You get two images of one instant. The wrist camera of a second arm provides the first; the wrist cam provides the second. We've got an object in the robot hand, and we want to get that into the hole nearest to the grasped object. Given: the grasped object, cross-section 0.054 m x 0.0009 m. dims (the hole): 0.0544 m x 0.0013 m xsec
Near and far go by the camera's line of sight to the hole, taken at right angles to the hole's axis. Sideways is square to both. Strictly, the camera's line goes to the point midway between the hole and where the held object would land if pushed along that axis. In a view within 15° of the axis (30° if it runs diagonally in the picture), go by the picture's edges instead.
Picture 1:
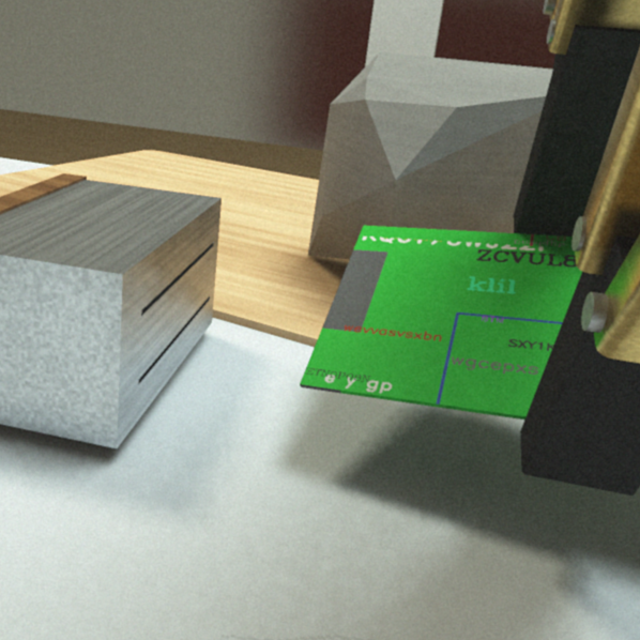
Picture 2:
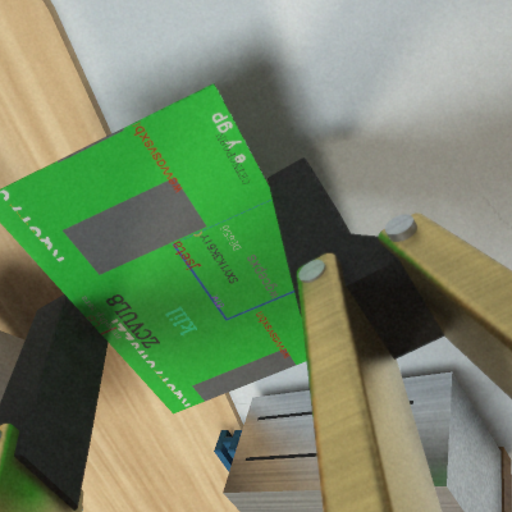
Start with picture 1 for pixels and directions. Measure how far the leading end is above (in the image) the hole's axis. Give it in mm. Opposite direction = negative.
0.0
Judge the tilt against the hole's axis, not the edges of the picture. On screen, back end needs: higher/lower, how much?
Lower, 4°
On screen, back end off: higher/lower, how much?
Higher, 4°
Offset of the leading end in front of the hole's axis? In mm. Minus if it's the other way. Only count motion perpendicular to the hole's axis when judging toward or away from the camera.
+0.2
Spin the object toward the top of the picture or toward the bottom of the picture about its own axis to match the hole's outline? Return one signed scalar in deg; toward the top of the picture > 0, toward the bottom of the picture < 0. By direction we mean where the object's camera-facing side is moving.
+23
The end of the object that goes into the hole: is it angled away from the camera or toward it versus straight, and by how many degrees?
Away from the camera, 11°
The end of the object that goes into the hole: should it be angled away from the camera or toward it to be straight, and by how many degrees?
Toward the camera, 11°
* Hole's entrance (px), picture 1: [182, 273]
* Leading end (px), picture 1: [334, 297]
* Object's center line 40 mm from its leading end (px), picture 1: [529, 315]
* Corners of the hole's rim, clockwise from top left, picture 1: [143, 308], [212, 242], [212, 247], [143, 314]
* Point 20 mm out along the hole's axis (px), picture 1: [267, 286]
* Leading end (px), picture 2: [260, 378]
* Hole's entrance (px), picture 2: [320, 454]
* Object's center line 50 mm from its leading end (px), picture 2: [176, 260]
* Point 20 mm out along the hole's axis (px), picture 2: [287, 412]
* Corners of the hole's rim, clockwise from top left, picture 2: [248, 457], [405, 447], [405, 451], [247, 460]
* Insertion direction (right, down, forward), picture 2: [0.54, 0.74, 0.40]
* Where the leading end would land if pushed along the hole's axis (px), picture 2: [321, 454]
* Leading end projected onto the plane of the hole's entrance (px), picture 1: [182, 273]
